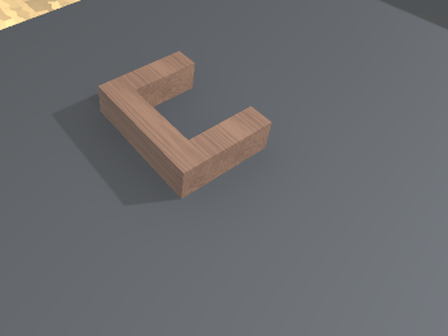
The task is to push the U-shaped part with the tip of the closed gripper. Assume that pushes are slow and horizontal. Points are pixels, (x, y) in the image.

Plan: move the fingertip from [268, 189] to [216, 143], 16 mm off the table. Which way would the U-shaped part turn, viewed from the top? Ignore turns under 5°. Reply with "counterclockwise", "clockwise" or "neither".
neither
